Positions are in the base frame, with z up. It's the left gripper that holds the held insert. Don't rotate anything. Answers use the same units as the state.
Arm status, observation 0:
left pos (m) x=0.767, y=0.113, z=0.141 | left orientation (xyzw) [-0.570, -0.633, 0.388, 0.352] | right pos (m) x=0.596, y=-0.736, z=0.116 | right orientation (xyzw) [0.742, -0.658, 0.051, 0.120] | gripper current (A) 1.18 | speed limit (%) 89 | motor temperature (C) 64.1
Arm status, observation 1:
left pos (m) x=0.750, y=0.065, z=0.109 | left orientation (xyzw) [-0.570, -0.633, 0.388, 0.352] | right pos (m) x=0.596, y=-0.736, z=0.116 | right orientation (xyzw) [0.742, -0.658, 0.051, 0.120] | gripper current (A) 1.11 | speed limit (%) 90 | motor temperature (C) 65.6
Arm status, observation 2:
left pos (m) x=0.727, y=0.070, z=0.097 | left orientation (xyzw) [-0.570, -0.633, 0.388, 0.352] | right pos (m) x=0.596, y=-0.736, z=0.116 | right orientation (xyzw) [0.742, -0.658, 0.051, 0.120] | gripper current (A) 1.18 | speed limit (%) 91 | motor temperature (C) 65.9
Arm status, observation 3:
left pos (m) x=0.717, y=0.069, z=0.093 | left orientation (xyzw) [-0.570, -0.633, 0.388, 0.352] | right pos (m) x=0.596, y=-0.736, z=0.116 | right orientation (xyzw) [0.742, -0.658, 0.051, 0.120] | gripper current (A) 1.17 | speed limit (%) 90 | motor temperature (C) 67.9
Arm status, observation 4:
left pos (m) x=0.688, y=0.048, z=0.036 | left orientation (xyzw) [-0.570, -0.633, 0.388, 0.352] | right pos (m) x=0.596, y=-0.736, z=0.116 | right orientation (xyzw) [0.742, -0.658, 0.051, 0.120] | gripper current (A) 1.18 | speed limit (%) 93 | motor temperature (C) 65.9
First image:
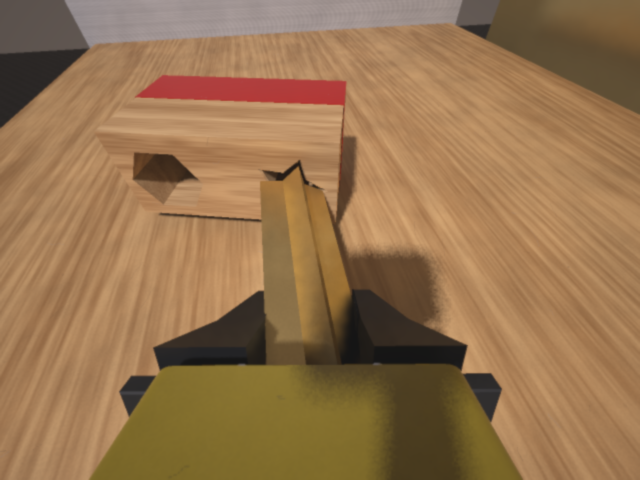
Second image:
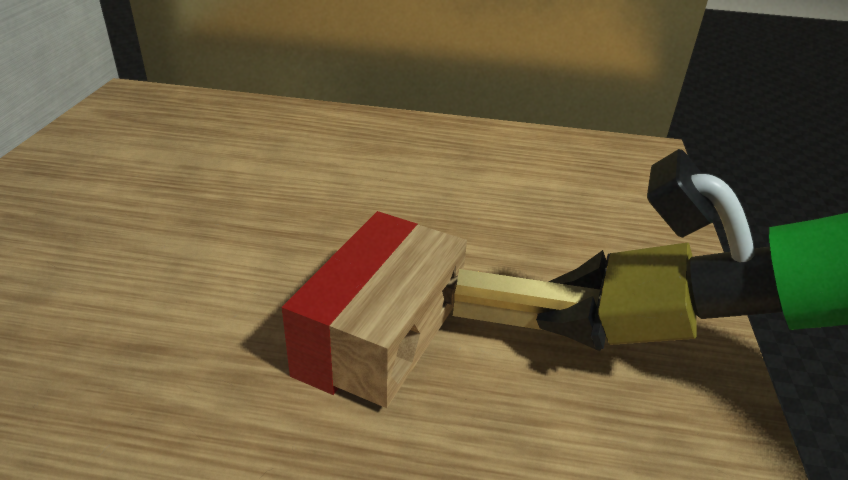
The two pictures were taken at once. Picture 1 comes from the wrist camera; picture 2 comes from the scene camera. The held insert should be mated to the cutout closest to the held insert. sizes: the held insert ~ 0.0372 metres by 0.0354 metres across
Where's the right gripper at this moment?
x=0.596, y=-0.736, z=0.116
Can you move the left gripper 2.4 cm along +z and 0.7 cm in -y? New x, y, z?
x=0.688, y=0.041, z=0.060
